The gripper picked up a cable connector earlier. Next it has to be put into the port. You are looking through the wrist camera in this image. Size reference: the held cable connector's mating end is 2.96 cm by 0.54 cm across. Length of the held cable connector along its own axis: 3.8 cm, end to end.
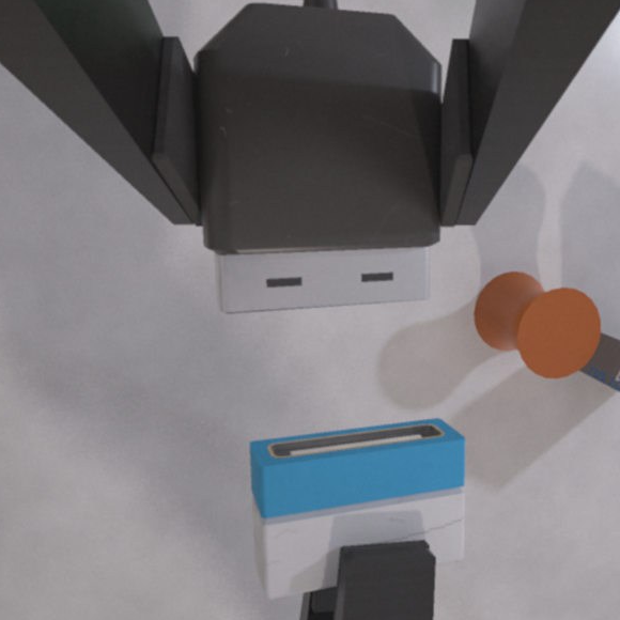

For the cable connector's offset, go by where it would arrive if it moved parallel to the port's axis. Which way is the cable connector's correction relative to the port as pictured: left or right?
Right
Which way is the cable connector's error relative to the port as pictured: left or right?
Left
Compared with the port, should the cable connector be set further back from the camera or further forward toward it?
Further back
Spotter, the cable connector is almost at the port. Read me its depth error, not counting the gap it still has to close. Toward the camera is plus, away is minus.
+19.7 mm
